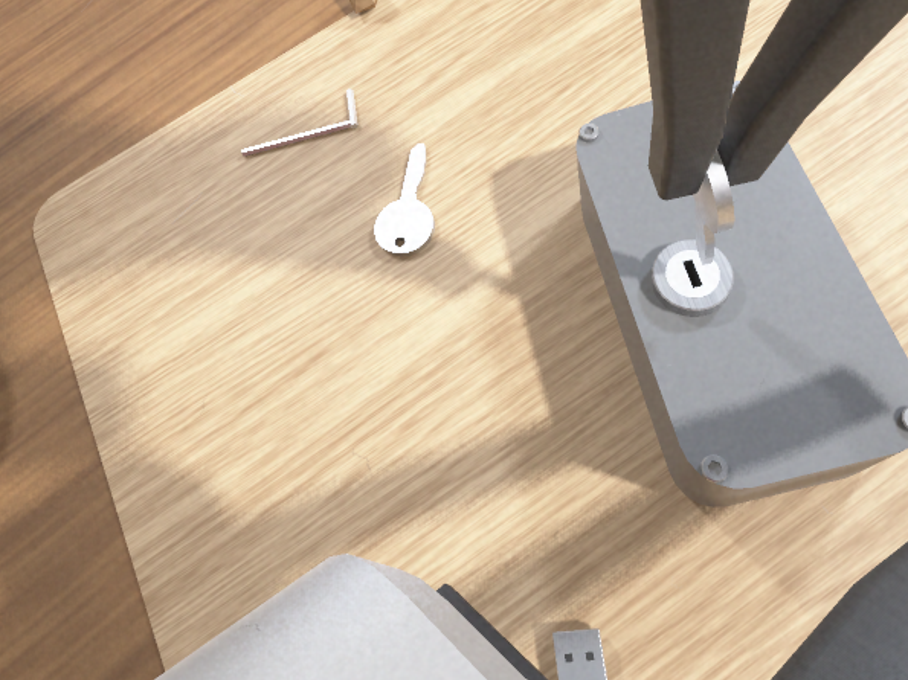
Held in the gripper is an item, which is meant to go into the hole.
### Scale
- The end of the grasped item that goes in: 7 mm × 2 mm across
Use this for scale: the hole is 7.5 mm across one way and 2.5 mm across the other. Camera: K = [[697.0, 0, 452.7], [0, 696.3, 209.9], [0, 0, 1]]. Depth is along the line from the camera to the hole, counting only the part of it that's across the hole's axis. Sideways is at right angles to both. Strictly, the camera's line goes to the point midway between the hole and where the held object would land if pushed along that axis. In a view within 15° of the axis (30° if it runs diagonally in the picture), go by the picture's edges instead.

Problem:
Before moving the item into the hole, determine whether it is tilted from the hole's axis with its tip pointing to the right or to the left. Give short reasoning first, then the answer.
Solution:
Tip at (705,260)
30 mm back along its center line: (705,193)
If it were straight, that would be at (721,200)
The difference has a component of 17.2 px to the left
At about 5.24 px/mm, that's 17.2 / 5.24 = 3.3 mm
Its back end leans asin(3.3 / 30) = 6° that way, so its tip points to the right
=> right
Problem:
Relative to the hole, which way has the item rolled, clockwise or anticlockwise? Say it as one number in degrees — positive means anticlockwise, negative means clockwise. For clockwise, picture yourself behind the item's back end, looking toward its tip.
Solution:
-1
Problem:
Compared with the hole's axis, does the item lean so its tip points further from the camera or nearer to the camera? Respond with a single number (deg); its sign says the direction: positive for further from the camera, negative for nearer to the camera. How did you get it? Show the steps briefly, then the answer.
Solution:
If it were straight, the item would be seen about 25° from end-on
It's seen about 27° from end-on
Its back end leans 27 - 25 = 2° further from the camera, so its tip points nearer to the camera
=> -2
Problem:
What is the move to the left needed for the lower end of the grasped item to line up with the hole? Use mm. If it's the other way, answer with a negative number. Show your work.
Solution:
Tip at (705,260), hole at (692,273)
Gap along the axis ≈ 11.1 mm
Pushed straight in, it lands at (700,278)
Its miss has a component of 9.0 px to the right
Scale that way ≈ 4.21 px/mm
Offset = 9.0 / 4.21 = 2.1 mm
=> 2.1
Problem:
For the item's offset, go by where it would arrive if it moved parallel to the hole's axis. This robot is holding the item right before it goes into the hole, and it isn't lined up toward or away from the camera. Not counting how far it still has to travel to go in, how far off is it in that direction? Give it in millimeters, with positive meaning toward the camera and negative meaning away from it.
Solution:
+0.8 mm
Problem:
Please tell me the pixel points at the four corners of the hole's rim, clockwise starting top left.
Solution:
(682,261), (691,259), (703,285), (693,288)
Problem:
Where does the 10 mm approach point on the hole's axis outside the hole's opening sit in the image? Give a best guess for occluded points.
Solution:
(696,257)
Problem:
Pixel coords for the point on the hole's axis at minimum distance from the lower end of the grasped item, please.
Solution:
(696,255)
